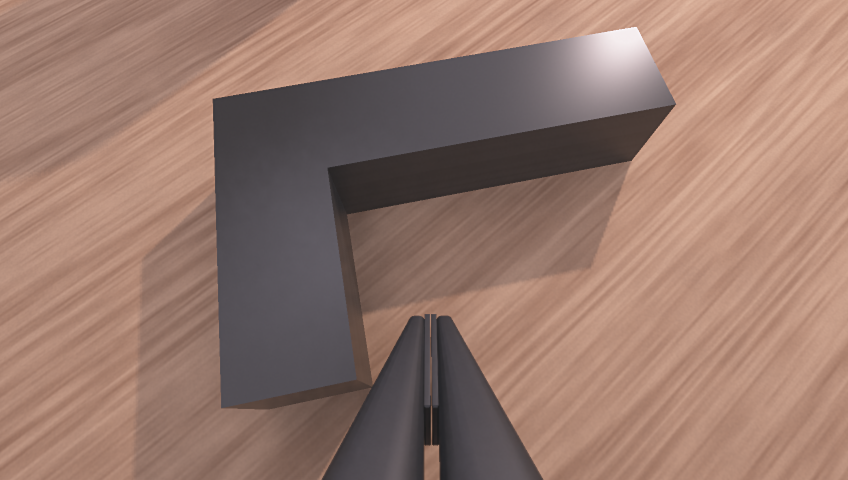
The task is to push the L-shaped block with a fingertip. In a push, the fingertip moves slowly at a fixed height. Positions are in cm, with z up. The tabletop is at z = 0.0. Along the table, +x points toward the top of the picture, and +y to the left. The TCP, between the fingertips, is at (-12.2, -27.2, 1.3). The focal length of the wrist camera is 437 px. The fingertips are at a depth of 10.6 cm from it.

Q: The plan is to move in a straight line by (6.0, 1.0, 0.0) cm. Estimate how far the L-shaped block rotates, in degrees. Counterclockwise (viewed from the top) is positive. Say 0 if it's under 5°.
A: 0

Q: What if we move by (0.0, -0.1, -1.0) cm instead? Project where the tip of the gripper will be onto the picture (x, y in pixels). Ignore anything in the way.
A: (433, 338)

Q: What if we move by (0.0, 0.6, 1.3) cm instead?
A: (400, 322)
